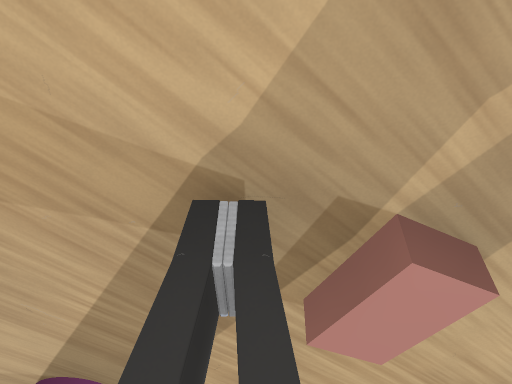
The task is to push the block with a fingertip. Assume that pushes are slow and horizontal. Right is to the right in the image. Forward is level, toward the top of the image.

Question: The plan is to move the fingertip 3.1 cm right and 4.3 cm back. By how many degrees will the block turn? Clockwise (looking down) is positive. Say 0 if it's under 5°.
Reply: -32

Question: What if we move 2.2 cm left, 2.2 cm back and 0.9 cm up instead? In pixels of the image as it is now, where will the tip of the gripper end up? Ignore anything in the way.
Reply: [158, 298]
